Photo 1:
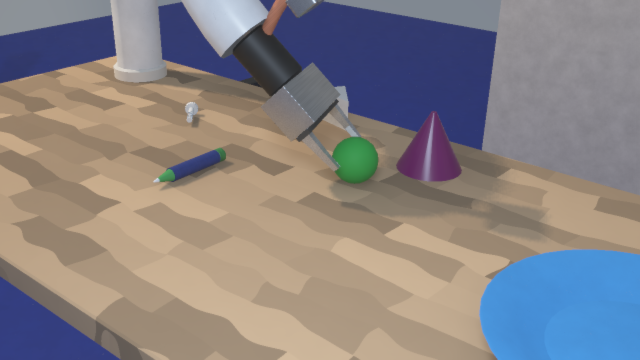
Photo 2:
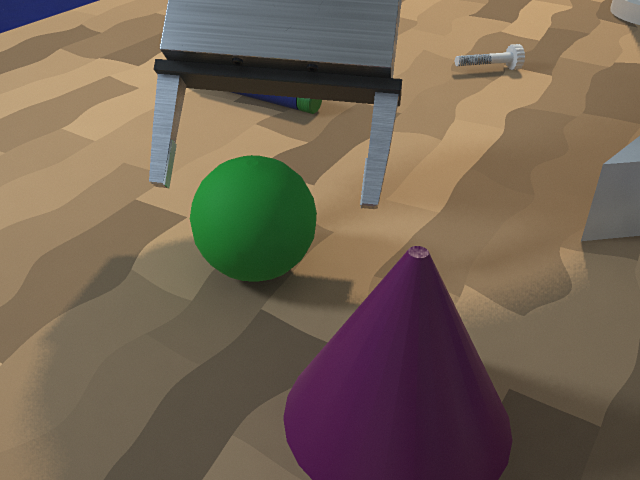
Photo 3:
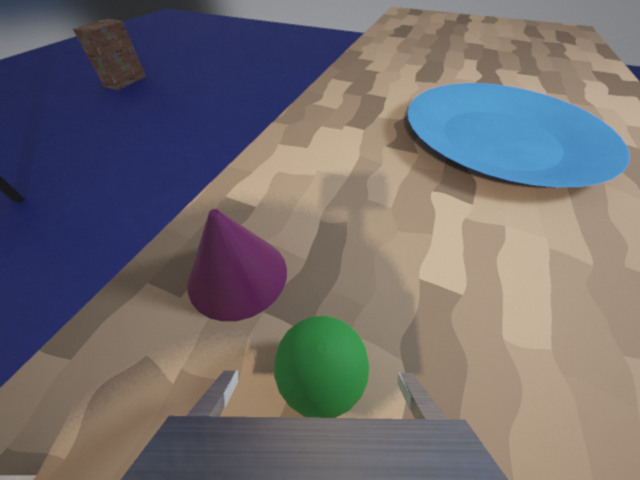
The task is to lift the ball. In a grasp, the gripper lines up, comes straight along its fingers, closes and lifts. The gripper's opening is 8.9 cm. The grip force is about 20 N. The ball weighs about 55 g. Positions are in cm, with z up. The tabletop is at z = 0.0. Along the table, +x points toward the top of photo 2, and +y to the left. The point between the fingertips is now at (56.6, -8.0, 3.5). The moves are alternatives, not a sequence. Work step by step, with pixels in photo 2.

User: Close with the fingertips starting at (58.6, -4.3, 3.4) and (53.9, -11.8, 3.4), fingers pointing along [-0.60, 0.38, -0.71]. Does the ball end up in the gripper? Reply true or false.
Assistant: Open fingertips: (188, 173) and (349, 233)
Their height above the table: 3.4 cm
Way in: clear.
The fingers overlap it by 1.9 cm from their tips.
Width at the pads: 5.2 cm
Once gripped, the pads press on it about 15° from head-on.
Weight: about 55 g
Center of mass: (253, 218)
The pads can hold that.
Answer: true

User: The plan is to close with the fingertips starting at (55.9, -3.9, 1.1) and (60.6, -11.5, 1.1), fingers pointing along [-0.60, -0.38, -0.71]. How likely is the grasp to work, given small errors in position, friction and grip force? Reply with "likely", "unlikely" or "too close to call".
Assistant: Open fingertips: (175, 244) and (336, 195)
Their height above the table: 1.1 cm
Way in: clear.
The fingers overlap it by 1.3 cm from their tips.
They only catch its edge, so the first finger pushes it aside.
Answer: unlikely

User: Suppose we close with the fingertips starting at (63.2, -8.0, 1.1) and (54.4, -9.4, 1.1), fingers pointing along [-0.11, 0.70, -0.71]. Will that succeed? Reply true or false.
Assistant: Open fingertips: (271, 170) and (291, 266)
Their height above the table: 1.1 cm
Way in: a finger hits the ball at (308, 243).
Answer: false
